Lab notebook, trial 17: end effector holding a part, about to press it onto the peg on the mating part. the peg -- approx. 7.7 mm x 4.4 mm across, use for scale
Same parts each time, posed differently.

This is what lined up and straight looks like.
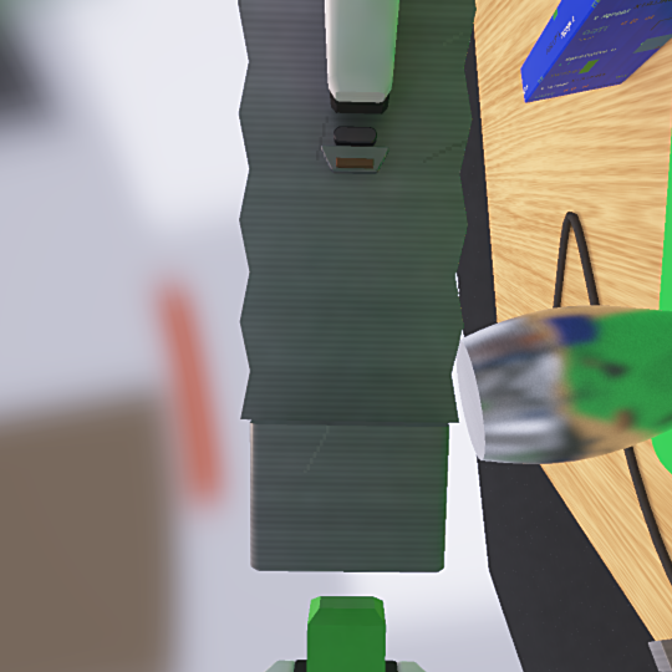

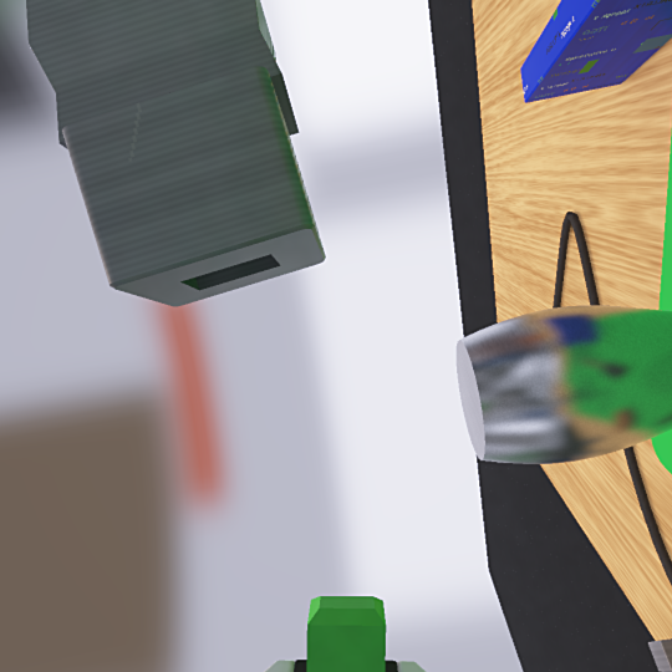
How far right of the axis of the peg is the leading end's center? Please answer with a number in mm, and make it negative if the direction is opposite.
-11
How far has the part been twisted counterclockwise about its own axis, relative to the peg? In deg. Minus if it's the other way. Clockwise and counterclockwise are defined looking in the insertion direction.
-1
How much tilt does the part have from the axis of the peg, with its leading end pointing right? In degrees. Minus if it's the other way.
17

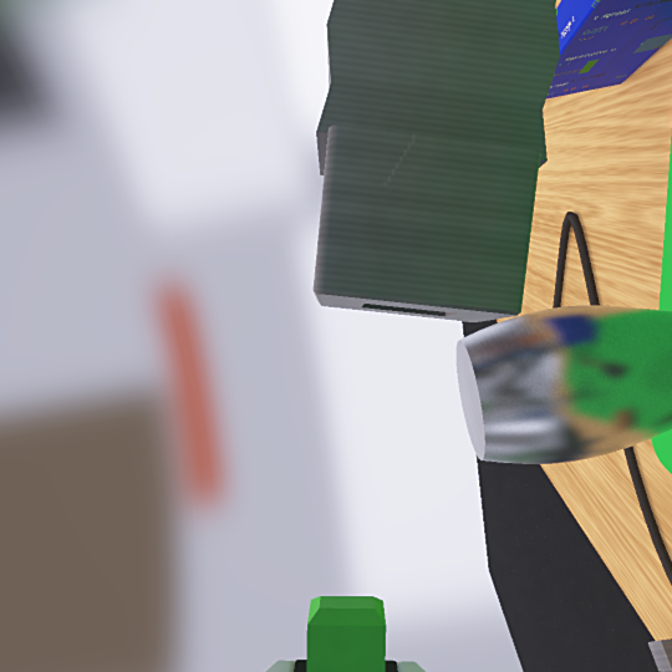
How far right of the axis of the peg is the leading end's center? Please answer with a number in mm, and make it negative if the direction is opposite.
5
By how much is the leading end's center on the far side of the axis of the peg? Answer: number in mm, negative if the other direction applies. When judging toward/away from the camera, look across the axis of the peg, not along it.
-1
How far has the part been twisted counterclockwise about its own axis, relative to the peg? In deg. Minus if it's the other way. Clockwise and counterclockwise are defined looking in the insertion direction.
2
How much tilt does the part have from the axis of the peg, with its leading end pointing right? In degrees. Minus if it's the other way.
-5

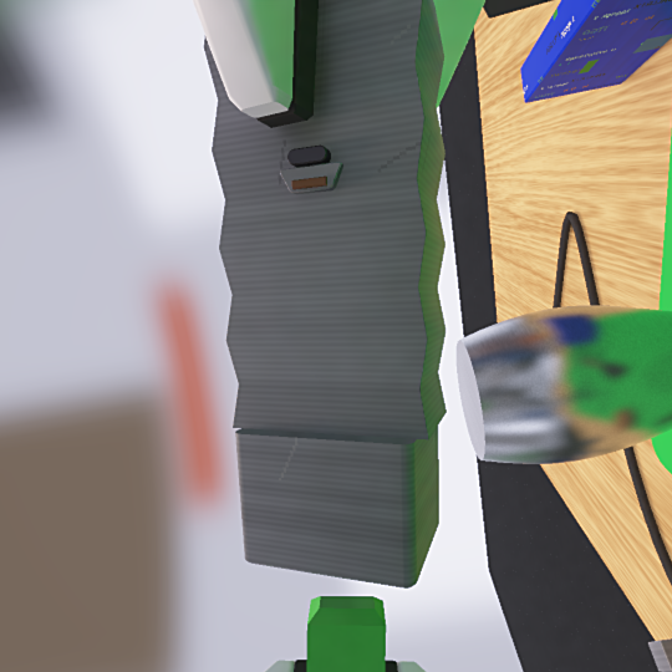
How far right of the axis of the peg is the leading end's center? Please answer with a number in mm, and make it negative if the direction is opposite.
0
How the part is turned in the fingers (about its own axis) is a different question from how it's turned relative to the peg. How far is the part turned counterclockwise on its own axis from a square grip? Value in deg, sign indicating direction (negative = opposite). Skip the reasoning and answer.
13
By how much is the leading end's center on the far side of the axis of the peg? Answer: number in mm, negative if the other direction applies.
2
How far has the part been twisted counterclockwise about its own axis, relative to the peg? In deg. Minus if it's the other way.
-20
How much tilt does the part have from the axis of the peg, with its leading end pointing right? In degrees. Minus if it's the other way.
3
